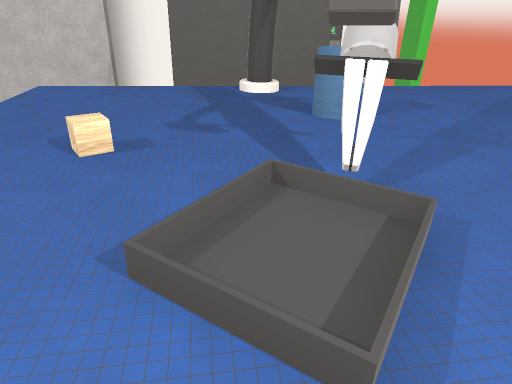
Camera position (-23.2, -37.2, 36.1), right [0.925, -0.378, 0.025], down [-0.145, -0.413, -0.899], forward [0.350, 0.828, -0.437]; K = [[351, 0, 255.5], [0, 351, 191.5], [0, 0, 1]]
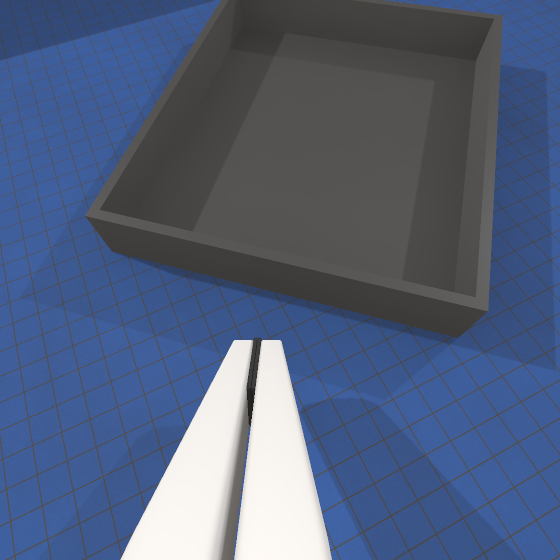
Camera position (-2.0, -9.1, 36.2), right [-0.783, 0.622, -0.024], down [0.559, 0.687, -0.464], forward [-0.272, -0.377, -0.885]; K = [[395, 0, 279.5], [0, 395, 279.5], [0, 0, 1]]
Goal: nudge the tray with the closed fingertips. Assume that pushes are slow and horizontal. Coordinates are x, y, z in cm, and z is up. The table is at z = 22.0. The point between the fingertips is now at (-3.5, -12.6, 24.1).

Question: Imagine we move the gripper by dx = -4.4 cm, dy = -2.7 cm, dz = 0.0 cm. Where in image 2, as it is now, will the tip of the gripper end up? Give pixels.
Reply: (308, 228)

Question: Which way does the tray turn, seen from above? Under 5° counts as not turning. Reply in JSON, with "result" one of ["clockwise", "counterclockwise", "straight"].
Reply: {"result": "straight"}

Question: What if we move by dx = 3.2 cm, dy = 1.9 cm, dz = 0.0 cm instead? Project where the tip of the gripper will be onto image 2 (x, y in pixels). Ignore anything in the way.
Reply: (206, 476)
